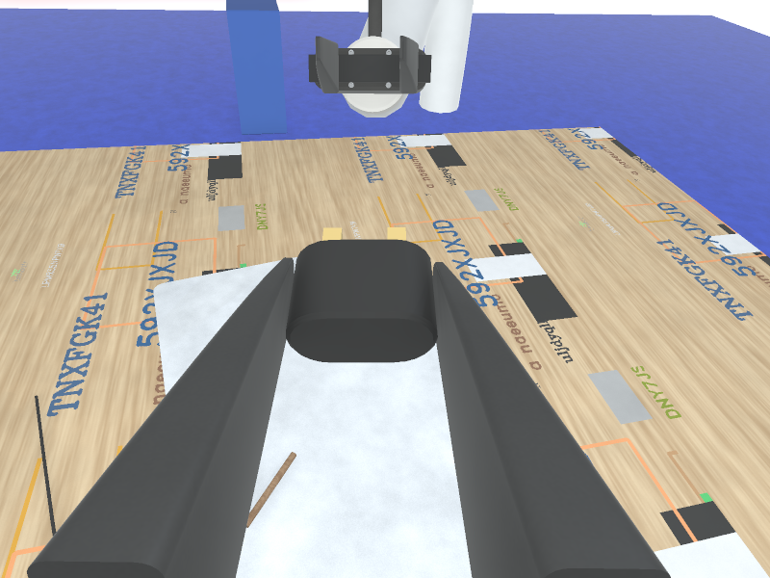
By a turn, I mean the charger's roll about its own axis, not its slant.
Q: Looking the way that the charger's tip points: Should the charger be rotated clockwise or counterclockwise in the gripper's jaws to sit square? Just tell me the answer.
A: clockwise
